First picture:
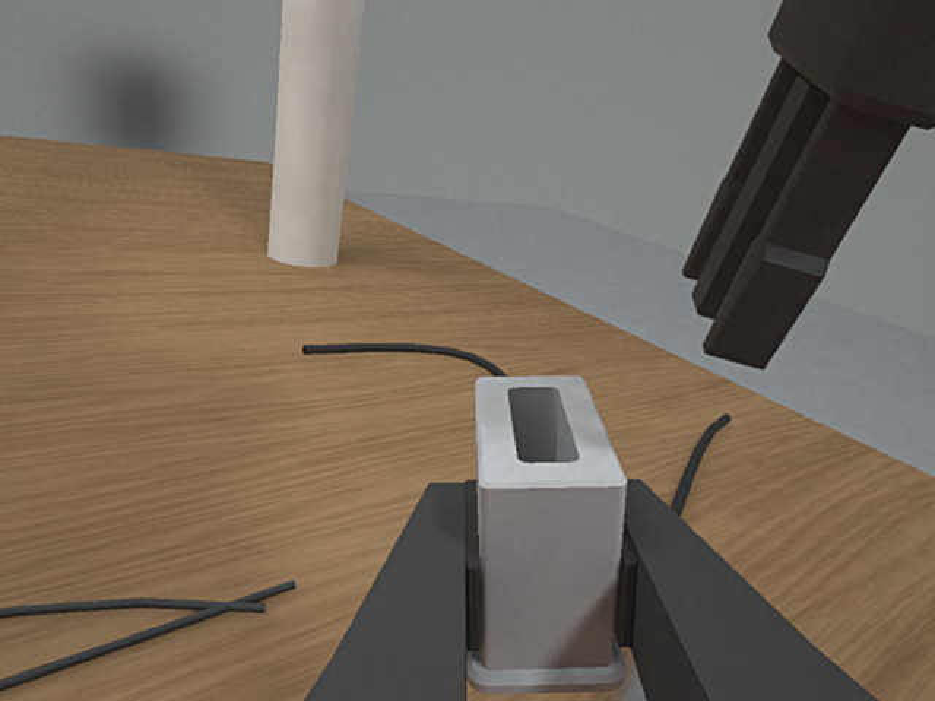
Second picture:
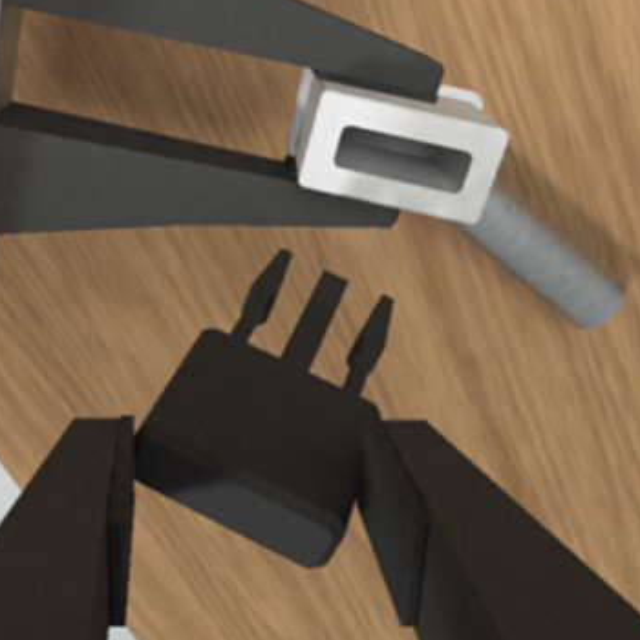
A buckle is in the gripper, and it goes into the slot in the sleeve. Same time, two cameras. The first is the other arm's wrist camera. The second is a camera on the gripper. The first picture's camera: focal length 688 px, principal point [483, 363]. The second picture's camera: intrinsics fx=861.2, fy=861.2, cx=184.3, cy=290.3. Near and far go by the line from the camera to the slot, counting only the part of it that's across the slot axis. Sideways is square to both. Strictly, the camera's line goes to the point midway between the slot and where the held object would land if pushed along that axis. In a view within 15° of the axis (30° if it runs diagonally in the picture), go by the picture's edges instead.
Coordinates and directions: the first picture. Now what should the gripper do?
Swing the buckle's back end 17° to the left and 11° away from the viewer, pivoting on its tip. Turn it 7° anticlockwise, as seen from its back end. Shift the buckle 16.8 mm to the left and 3.0 mm away from the viewer. Then push it straight in.

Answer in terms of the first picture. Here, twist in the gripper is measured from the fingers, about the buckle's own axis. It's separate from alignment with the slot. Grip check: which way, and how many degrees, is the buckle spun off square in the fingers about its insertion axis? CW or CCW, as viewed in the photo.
CW 15°

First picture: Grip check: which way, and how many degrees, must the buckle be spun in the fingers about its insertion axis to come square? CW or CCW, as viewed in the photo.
CCW 15°
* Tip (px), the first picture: [719, 315]
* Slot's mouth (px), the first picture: [539, 420]
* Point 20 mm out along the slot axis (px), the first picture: [545, 237]
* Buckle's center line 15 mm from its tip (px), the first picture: [800, 160]
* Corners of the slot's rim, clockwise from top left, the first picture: [506, 387], [557, 386], [581, 462], [517, 463]
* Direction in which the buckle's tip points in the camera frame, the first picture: [-0.24, 0.79, 0.57]
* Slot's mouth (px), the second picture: [402, 159]
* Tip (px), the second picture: [330, 288]
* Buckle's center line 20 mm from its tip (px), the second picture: [286, 380]
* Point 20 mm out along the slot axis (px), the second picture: [427, 200]
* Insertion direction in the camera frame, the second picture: [0.09, -0.38, 0.92]
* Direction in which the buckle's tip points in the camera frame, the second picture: [0.37, -0.51, 0.77]
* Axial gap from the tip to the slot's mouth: 14.0 mm
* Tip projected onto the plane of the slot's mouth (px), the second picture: [323, 252]
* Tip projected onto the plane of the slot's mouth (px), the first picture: [702, 448]
